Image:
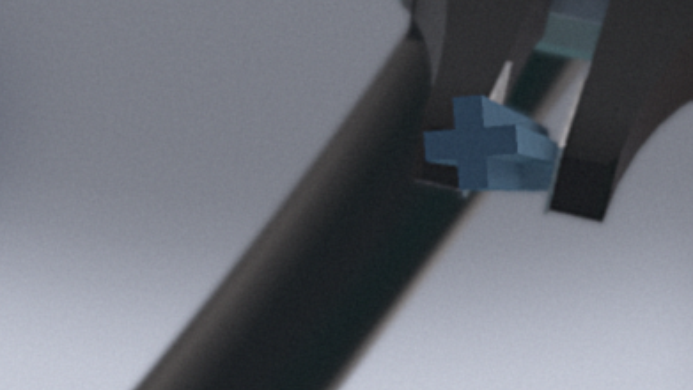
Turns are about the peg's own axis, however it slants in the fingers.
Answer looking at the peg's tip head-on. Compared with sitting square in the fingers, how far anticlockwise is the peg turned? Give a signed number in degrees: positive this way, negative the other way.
+17
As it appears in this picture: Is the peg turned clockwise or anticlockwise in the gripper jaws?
anticlockwise
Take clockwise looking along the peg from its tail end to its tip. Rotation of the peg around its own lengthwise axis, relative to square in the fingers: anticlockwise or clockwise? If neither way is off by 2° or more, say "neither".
clockwise
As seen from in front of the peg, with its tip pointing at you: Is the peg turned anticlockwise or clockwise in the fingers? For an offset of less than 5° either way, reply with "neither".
anticlockwise
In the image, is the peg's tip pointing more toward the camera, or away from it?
toward
